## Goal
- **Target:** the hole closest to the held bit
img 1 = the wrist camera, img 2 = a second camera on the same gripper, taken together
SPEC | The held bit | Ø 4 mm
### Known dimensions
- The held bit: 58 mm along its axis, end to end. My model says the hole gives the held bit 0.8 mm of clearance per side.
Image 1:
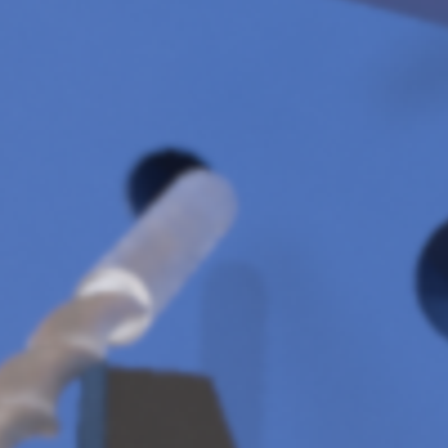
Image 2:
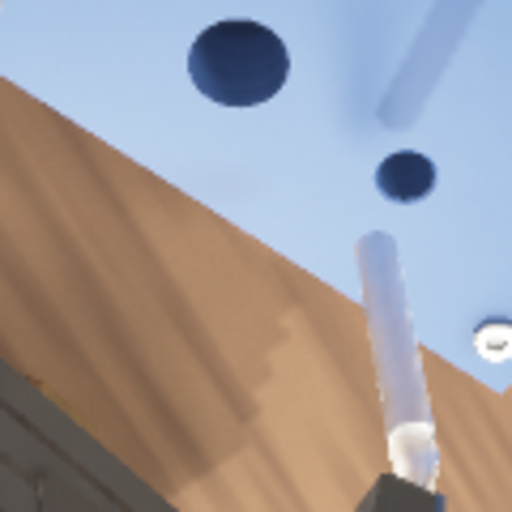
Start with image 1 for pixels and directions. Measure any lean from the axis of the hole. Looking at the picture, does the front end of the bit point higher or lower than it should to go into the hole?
lower
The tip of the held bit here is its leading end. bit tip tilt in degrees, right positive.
6
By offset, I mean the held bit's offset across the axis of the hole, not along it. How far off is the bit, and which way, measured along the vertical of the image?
2 mm toward the top
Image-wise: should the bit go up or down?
Down
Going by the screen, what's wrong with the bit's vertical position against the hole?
It's high
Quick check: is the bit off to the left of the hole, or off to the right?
It's off to the right.
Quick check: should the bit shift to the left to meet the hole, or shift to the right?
It should shift to the left.
